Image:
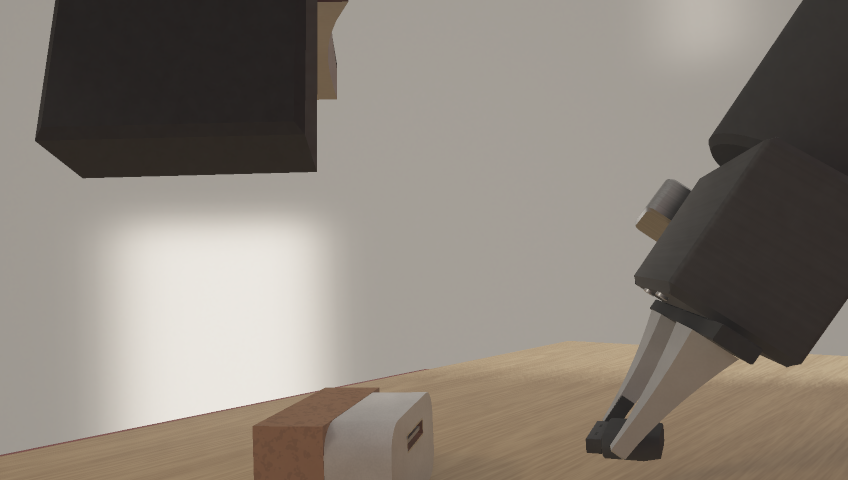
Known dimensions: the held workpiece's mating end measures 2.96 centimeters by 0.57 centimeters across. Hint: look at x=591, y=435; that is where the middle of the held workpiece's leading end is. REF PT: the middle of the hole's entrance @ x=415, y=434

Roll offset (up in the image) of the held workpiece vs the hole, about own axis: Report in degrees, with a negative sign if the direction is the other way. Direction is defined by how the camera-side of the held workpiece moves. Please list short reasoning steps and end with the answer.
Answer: Across its leading end, its midline runs from x=591, y=429 to x=592, y=442
Matched to the hole, that would run from x=591, y=429 to x=592, y=442
So it's rolled about 0°
Answer: 0

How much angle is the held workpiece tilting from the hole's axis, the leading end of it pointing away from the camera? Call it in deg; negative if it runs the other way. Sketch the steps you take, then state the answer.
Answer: If it were straight, the held workpiece would be seen about 92° from end-on
It's seen about 80° from end-on
Its tail end leans 92 - 80 = 12° toward the camera, so its leading end points away from the camera
Answer: 12

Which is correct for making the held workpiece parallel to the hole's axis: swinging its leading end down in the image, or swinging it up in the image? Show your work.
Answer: Leading end at x=591, y=435
20 mm back along its center line: x=641, y=439
If it were straight, that would be at x=641, y=436
The difference has a component of 2.7 px down in the image
At about 2.56 px/mm, that's 2.7 / 2.56 = 1.1 mm
Its tail end leans asin(1.1 / 20) = 3° that way, so its leading end points up in the image
Answer: Down

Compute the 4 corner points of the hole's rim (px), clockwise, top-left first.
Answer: x=422, y=419, x=422, y=433, x=407, y=451, x=407, y=436

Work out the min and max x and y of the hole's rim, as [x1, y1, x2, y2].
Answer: [407, 419, 422, 451]

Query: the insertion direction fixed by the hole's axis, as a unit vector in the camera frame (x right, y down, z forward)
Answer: [-0.98, 0.05, 0.20]

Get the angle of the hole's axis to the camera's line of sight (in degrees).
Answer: 77°

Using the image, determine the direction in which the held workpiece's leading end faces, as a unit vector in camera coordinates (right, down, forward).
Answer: [-0.91, 0.06, 0.40]

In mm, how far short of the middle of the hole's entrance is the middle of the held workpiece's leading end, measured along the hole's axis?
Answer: 76.4 mm

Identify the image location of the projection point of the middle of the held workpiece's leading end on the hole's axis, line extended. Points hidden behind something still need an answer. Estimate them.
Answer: x=591, y=436

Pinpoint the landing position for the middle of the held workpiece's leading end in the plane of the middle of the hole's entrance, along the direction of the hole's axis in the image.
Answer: x=415, y=434

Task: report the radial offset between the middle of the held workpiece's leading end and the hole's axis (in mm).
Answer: 0.3 mm
